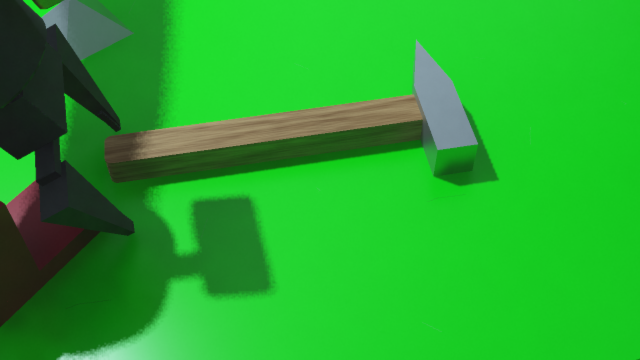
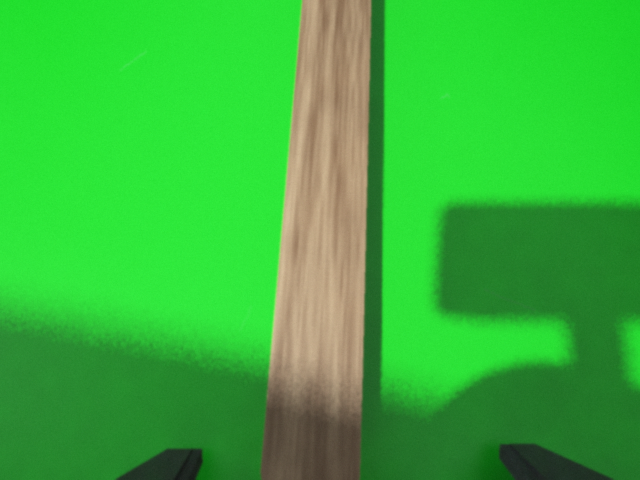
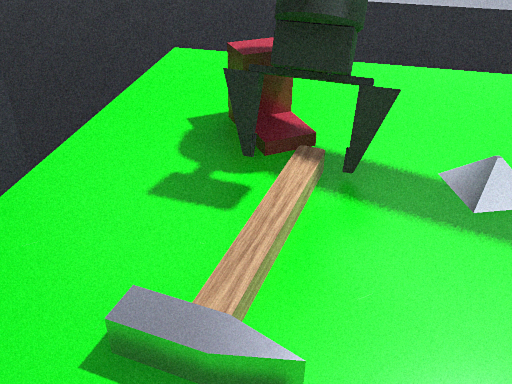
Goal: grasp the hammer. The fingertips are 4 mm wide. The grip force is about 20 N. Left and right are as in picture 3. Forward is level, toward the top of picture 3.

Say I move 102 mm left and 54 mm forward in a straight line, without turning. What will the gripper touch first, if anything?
The hammer
